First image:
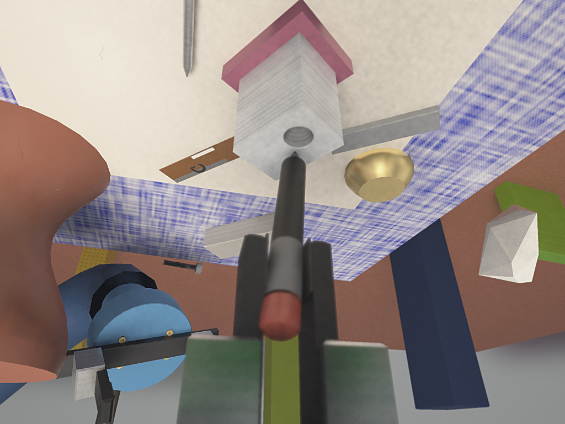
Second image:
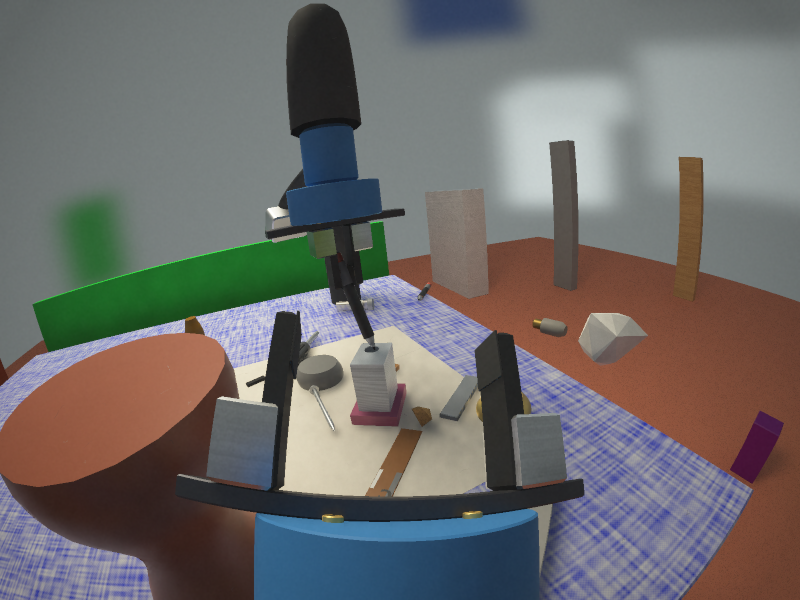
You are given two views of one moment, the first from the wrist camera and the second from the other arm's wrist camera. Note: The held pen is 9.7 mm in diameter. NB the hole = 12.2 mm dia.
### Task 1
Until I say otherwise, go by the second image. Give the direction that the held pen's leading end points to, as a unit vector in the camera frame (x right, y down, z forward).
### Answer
[0.37, 0.92, 0.07]
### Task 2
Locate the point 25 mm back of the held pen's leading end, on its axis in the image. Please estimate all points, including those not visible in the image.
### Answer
(363, 322)
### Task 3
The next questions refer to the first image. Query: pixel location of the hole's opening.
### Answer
(298, 138)
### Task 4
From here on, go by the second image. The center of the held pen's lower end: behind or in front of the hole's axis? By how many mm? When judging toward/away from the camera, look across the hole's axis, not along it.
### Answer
6 mm in front
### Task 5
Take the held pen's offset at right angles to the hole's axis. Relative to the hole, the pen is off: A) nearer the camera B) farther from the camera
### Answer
A
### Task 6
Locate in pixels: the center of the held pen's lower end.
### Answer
(374, 350)
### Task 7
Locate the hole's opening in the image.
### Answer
(371, 349)
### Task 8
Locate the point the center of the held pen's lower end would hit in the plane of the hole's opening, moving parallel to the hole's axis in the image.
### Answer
(375, 351)
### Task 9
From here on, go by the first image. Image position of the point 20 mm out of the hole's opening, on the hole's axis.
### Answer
(299, 177)
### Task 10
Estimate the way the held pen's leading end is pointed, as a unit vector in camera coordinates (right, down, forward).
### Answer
[0.07, -0.61, 0.79]
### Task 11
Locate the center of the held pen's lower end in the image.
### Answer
(294, 152)
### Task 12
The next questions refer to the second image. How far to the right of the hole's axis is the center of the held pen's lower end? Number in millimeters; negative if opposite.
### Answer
2
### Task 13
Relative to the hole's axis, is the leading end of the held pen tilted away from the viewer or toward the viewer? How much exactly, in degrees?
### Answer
15° toward
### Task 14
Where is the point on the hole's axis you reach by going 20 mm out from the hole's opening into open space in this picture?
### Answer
(368, 327)
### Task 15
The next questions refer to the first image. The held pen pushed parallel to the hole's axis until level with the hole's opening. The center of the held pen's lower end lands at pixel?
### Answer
(294, 149)
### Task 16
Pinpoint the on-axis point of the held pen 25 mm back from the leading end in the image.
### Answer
(292, 185)
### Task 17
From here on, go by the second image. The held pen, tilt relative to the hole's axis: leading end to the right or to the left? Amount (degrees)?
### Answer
14° right
